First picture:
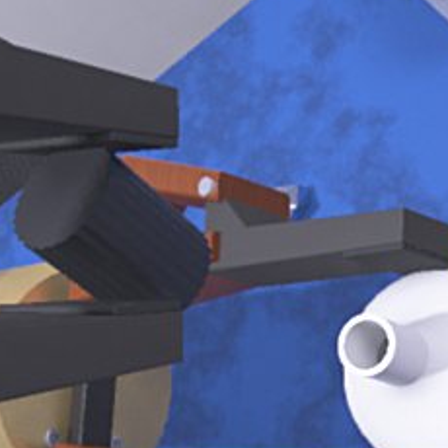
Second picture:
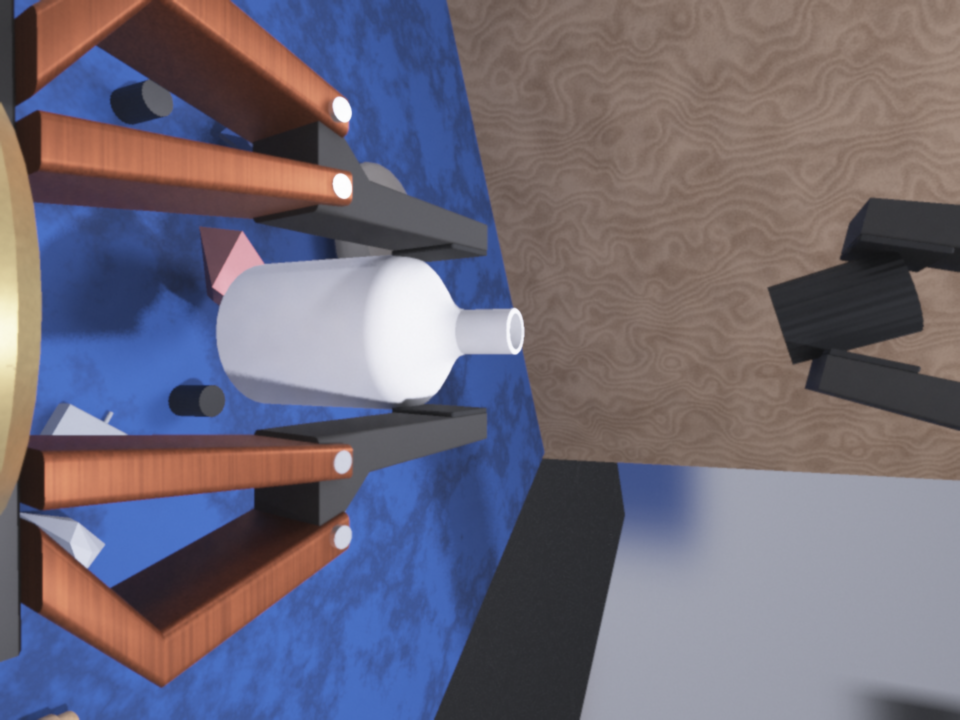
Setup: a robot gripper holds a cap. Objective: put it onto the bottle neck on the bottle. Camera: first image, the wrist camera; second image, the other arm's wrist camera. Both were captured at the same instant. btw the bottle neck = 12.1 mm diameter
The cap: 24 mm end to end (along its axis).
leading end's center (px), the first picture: [163, 275]
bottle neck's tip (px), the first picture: [365, 344]
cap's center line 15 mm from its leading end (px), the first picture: [102, 226]
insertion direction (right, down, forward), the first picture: [0.61, 0.23, 0.76]
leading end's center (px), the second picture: [779, 325]
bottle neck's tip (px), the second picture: [515, 331]
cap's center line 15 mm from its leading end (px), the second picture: [855, 304]
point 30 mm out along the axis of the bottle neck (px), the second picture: [630, 330]
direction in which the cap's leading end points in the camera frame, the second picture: [-0.86, 0.28, 0.43]
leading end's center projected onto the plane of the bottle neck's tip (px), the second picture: [514, 329]
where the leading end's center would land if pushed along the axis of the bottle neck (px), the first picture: [359, 342]

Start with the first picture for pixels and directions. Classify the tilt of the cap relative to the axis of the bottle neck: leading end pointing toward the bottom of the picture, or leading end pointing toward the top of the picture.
down

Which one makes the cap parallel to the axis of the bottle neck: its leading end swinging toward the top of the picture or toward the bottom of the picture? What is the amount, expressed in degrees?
15° up

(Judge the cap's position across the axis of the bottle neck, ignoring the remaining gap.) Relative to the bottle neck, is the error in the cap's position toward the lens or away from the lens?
Away from the lens

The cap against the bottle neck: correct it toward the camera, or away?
toward the camera

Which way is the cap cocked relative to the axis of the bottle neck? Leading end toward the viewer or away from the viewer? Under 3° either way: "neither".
toward

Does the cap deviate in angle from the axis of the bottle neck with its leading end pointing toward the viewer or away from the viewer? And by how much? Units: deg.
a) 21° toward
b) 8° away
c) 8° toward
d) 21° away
c
